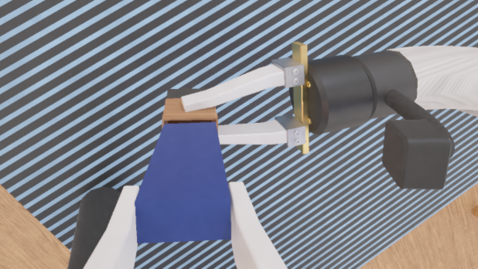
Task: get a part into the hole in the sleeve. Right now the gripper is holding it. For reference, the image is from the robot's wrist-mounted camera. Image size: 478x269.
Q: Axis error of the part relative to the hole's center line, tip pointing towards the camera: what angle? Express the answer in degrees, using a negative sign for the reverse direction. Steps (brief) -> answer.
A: Tip at (190, 134)
50 mm back along its center line: (188, 164)
If it were straight, that would be at (191, 177)
The difference has a component of 11.8 px closer to the camera
At about 1.58 px/mm, that's 11.8 / 1.58 = 7.5 mm
Its back end leans asin(7.5 / 50) = 9° that way, so its tip points farther from the camera
=> -9
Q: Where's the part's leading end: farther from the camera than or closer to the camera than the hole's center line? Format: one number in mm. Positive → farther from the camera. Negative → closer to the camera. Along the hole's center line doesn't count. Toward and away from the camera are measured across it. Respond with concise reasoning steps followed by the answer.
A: Tip at (190, 134), hole at (190, 131)
Gap along the axis ≈ 13.7 mm
Pushed straight in, it lands at (190, 126)
Its miss has a component of 5.7 px closer to the camera
Scale that way ≈ 1.2 px/mm
Offset = 5.7 / 1.2 = 4.8 mm
=> -4.8
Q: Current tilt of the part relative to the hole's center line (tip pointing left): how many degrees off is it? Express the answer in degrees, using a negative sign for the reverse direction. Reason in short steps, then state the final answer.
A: Tip at (190, 134)
50 mm back along its center line: (188, 164)
If it were straight, that would be at (191, 177)
The difference has a component of 2.9 px left
At about 1.82 px/mm, that's 2.9 / 1.82 = 1.6 mm
Its back end leans asin(1.6 / 50) = 2° that way, so its tip points right
=> -2
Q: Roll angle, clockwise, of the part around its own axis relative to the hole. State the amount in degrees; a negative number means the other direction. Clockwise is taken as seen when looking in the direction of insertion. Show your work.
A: Across its tip, its midline runs from (164, 135) to (216, 133)
Matched to the hole, that would run from (164, 134) to (216, 134)
So it's rolled about 2° counterclockwise
=> -2
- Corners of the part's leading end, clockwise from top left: (164, 124), (215, 122), (216, 145), (165, 147)
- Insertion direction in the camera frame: [-0.06, -0.28, 0.96]
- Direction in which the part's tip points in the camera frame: [-0.03, -0.13, 0.99]
